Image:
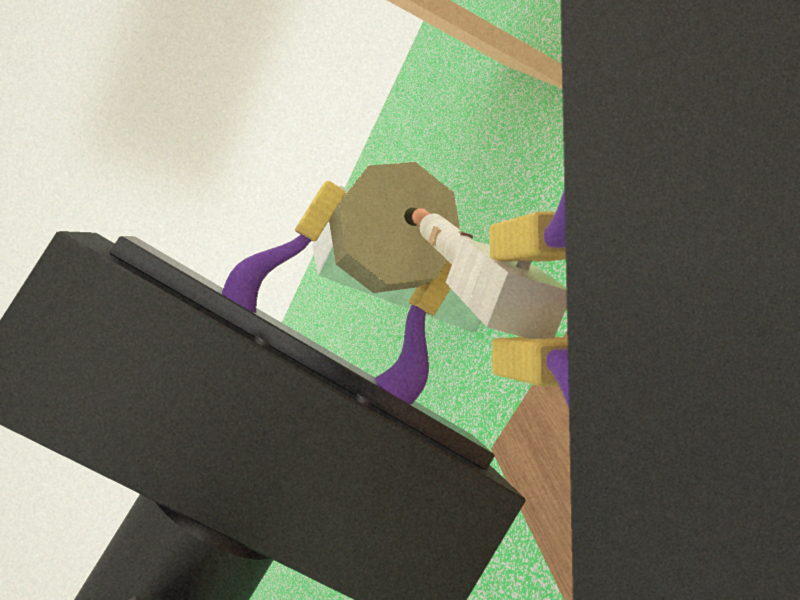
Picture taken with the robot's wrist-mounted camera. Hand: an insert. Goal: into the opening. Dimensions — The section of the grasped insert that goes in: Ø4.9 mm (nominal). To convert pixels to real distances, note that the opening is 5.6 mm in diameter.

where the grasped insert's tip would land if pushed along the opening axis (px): (414, 221)
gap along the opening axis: 5.6 mm
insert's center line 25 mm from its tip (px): (442, 235)
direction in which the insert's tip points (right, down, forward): [-0.19, -0.30, 0.93]
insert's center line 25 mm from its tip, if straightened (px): (450, 191)
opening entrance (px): (413, 216)
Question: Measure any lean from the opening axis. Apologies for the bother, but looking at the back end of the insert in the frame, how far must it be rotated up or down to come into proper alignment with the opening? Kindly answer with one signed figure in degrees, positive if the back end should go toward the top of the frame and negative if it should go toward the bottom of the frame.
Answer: +26°
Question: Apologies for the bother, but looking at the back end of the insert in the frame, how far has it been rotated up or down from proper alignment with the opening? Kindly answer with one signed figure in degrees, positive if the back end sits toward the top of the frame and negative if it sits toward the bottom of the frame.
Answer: -26°
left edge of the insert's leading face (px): (412, 215)
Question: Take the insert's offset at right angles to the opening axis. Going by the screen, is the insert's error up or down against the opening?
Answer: The error is down on the screen.
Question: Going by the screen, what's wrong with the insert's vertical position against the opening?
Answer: It's low
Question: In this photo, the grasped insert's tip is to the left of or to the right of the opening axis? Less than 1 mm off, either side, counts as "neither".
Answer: neither
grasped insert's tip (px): (420, 216)
